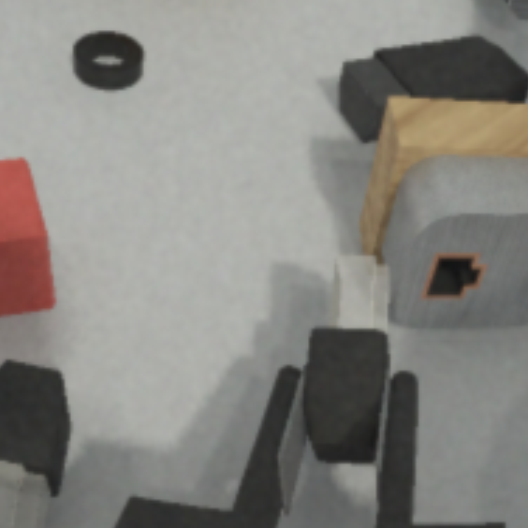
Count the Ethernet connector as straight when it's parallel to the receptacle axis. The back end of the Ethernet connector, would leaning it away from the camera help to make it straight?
No
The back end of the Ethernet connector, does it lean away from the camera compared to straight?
Yes
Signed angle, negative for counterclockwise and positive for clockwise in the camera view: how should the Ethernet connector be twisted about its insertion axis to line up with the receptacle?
14°
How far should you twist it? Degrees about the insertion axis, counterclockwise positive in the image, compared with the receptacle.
-14
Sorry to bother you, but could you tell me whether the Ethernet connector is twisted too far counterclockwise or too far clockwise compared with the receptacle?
Counterclockwise
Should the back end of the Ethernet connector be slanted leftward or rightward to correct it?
It should be slanted rightward.
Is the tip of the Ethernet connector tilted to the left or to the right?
The tip is tilted to the right.
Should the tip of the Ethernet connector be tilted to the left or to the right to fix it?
The tip should be tilted to the left.
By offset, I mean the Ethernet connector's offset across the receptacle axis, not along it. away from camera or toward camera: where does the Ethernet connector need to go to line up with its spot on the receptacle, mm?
away from camera, 11 mm
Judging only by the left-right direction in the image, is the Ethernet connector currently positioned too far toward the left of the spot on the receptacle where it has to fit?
Yes
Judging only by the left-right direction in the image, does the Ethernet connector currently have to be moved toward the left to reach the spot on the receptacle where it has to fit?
No
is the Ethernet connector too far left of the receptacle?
yes
